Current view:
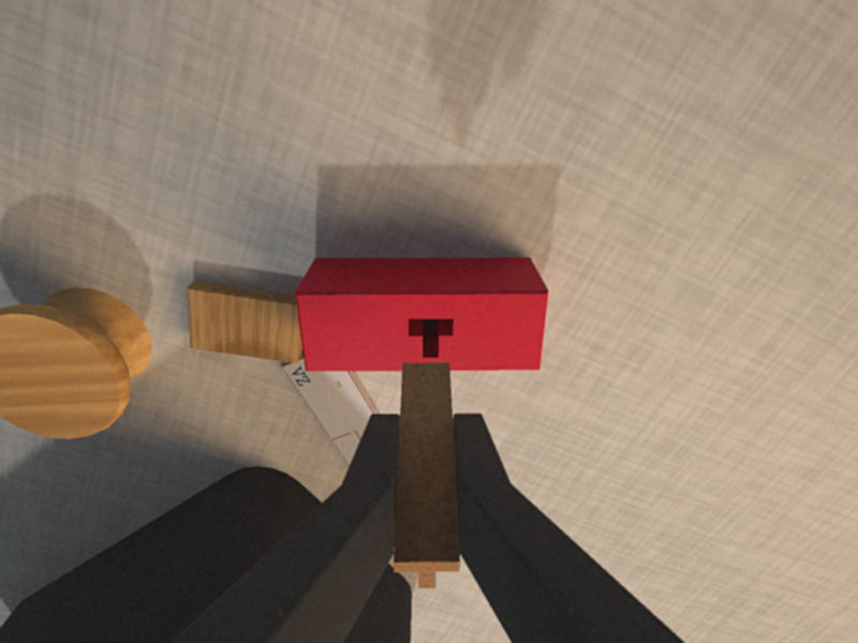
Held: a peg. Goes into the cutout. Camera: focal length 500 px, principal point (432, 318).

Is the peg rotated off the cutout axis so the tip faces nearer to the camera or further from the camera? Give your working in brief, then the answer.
Tip at (426, 378)
30 mm back along its center line: (426, 489)
If it were straight, that would be at (426, 463)
The difference has a component of 30.1 px further from the camera
At about 3.81 px/mm, that's 30.1 / 3.81 = 7.9 mm
Its tail end leans asin(7.9 / 30) = 15° that way, so its tip points nearer to the camera
So: Nearer
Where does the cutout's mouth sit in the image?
(430, 338)
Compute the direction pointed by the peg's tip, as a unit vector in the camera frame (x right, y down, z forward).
[-0.01, -0.66, 0.75]
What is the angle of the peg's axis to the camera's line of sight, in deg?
48
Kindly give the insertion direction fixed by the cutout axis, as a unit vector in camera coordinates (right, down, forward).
[-0.01, -0.44, 0.90]
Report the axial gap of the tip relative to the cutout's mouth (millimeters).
23.5
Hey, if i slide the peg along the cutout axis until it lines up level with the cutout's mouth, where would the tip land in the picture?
(426, 333)
